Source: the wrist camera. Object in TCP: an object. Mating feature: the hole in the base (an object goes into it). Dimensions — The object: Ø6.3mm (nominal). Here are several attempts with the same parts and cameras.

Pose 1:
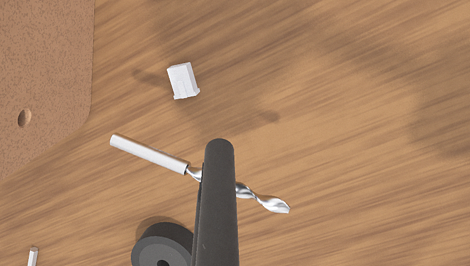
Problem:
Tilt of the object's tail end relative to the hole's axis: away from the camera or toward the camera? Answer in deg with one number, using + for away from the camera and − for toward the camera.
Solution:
-2.2

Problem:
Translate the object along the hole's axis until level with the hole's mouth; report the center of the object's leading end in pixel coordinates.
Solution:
[30, 115]

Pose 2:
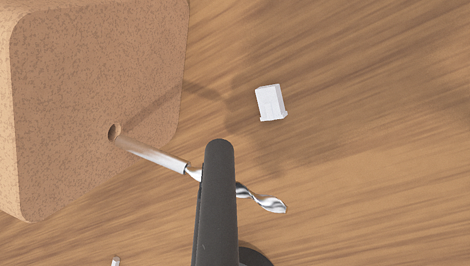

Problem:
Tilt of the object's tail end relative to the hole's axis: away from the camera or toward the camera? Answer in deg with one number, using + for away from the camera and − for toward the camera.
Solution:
+1.5

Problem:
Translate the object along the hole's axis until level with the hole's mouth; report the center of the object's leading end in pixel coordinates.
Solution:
[112, 137]

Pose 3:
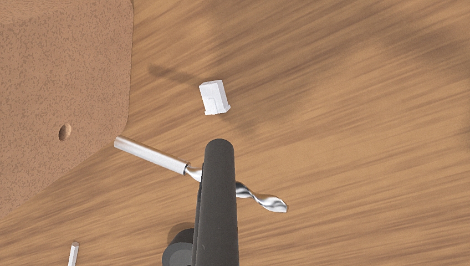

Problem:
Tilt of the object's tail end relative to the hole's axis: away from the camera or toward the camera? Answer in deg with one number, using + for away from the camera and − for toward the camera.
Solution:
-3.8

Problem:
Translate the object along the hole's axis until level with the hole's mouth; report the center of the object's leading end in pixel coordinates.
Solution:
[62, 121]

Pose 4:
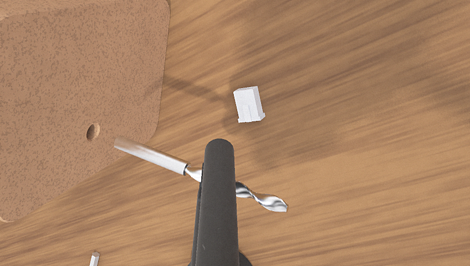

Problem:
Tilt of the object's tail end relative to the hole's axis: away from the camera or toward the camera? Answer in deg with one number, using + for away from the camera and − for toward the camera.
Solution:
-0.2

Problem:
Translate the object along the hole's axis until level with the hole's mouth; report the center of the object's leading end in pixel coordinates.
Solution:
[93, 132]

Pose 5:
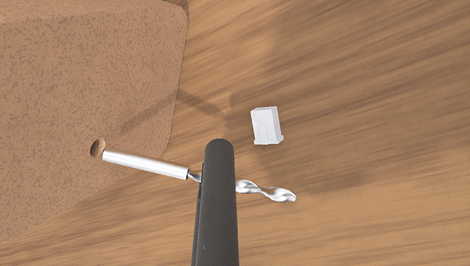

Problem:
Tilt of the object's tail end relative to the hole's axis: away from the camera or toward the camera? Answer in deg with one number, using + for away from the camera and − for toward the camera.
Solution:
+16.4

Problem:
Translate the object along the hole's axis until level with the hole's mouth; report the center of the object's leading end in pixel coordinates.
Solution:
[94, 148]

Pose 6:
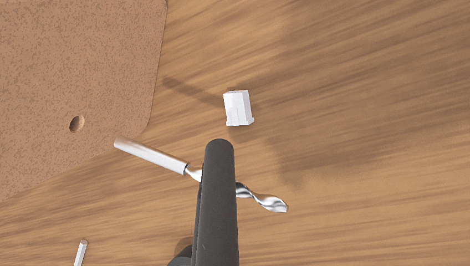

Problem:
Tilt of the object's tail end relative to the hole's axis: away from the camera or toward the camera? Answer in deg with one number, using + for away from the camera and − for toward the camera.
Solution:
+1.2

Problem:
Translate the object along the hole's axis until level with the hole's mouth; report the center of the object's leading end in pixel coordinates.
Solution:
[83, 122]

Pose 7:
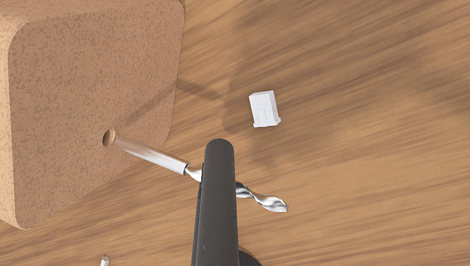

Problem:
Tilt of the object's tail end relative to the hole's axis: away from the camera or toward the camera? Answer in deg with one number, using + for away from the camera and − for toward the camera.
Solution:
0.0

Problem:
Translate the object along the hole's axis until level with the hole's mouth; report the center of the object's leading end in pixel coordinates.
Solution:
[108, 137]
